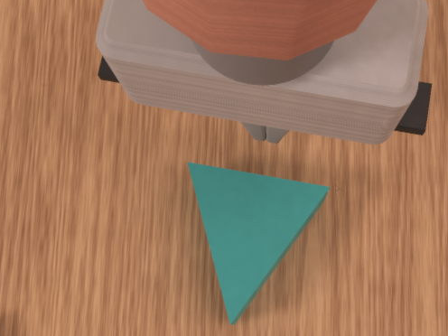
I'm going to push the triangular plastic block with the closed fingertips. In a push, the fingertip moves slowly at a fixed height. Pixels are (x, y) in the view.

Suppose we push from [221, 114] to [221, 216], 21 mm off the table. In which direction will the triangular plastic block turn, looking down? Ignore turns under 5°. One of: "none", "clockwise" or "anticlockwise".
anticlockwise
